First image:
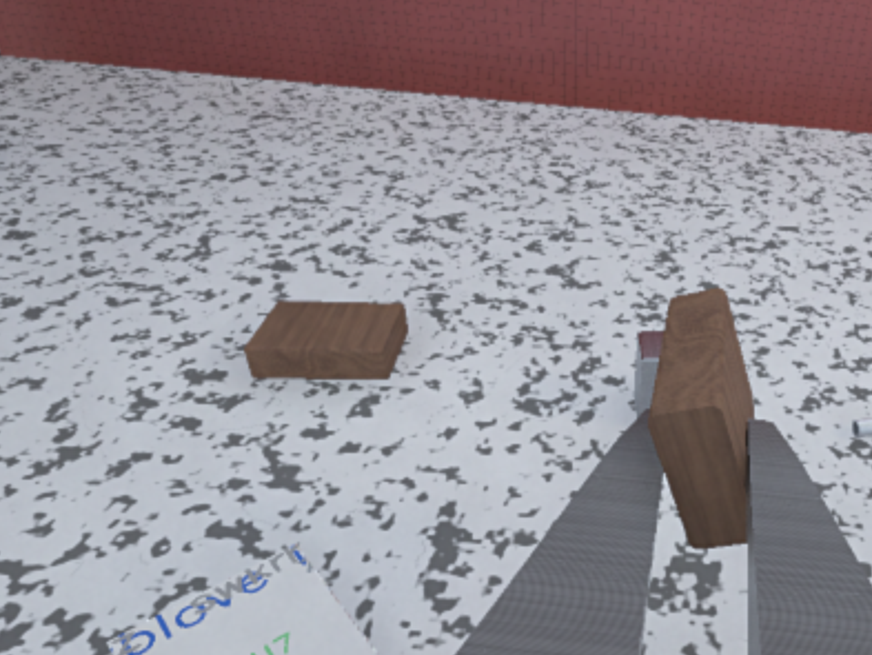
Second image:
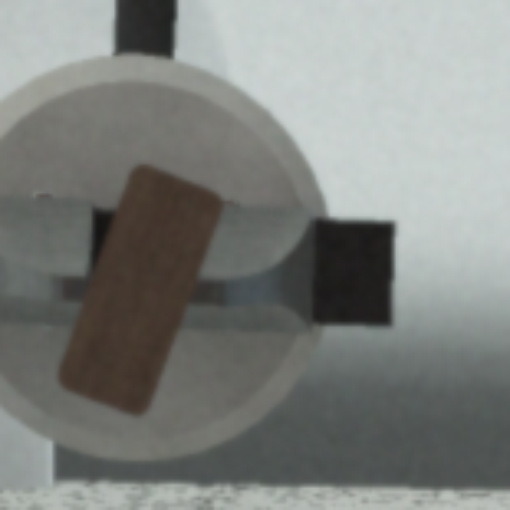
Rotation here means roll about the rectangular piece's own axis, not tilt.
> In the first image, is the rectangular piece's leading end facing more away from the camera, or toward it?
Away

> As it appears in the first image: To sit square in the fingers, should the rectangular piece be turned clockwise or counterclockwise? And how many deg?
Clockwise, 19°
